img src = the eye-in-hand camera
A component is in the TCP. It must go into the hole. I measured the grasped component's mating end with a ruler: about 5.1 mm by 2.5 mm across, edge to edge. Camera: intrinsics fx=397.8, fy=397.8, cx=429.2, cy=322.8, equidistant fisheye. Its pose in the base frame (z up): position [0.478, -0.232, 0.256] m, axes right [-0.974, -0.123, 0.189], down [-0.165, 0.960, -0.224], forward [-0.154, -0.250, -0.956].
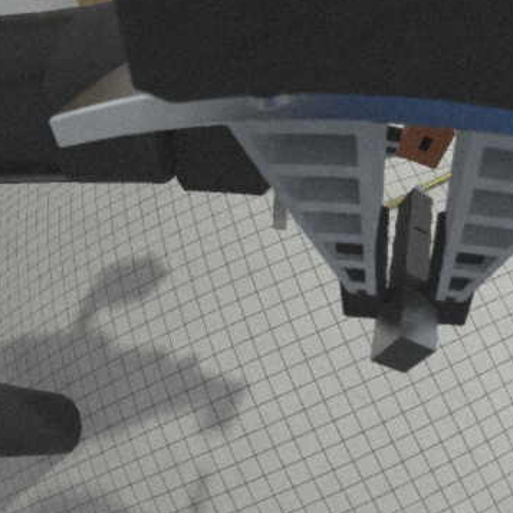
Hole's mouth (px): (425, 143)
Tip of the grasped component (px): (416, 191)
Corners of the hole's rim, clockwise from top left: (424, 135), (433, 139), (426, 152), (417, 148)
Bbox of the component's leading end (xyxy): [408, 183, 424, 198]
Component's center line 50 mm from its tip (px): (404, 329)
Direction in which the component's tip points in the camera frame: [0.03, -0.81, 0.59]
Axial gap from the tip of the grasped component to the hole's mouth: 0.0210 m
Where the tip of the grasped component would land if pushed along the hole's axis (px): (421, 152)
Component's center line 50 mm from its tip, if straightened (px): (397, 339)
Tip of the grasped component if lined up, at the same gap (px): (420, 182)
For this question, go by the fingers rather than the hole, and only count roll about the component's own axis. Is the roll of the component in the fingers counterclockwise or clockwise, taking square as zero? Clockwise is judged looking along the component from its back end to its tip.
Clockwise
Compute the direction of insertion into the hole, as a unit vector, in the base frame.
[0.00, -0.96, -0.29]
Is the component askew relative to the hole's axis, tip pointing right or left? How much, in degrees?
Left, 1°
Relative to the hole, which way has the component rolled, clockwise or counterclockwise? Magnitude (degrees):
Clockwise, 13°
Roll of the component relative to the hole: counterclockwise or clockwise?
Clockwise
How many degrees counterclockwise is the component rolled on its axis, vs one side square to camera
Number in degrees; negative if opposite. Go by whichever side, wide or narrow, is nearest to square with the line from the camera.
-31
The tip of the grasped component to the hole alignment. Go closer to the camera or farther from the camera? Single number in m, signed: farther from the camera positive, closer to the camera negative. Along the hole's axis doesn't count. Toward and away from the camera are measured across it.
-0.0035
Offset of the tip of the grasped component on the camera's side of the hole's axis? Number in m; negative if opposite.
-0.0035
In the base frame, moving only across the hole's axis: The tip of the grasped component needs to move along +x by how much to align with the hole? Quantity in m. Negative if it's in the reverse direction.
-0.0005
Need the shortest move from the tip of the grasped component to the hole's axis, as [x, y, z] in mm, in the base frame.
[-0.5, -1.0, 3.4]
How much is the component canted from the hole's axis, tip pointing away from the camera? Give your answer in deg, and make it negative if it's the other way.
5
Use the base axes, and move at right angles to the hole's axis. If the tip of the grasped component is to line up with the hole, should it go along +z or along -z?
+z
